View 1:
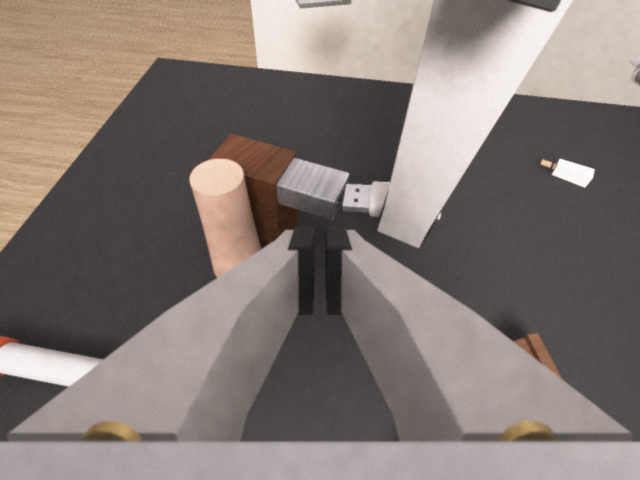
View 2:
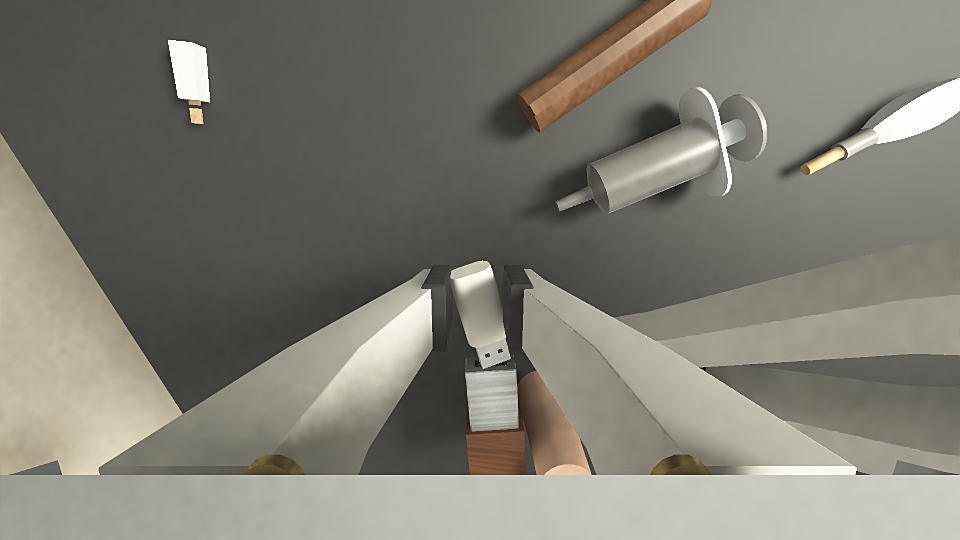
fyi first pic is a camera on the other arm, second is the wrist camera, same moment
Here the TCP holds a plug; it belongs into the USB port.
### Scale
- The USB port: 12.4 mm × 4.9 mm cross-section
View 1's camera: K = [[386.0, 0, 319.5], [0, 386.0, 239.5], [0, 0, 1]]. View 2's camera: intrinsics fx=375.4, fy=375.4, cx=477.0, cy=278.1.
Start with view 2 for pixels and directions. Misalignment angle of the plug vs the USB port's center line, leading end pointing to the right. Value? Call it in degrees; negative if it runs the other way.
9.9

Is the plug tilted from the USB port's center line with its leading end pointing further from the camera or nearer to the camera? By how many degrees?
further, 8.7 deg

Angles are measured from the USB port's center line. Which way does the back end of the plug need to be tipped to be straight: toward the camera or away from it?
The back end needs to be tipped away from the camera.

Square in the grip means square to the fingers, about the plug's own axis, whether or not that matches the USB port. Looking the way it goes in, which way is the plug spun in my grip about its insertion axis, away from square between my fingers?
Counterclockwise

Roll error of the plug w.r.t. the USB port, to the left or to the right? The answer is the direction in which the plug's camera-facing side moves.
right

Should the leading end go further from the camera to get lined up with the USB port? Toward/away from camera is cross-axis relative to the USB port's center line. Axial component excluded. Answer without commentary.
yes
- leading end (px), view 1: [344, 197]
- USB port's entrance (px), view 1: [341, 196]
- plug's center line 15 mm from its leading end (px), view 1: [377, 199]
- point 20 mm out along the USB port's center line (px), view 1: [383, 209]
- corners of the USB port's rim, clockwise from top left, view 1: [346, 184], [345, 191], [336, 209], [337, 202]
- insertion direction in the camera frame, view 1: [-0.93, -0.30, 0.20]
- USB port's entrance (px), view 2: [490, 362]
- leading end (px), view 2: [495, 361]
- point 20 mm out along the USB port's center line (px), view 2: [486, 318]
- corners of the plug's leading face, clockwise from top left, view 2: [480, 363], [507, 352], [511, 359], [482, 369]
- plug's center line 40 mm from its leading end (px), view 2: [470, 274]
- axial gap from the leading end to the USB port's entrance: 2.1 mm
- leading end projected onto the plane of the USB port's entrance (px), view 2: [495, 365]
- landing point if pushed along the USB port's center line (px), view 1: [340, 196]
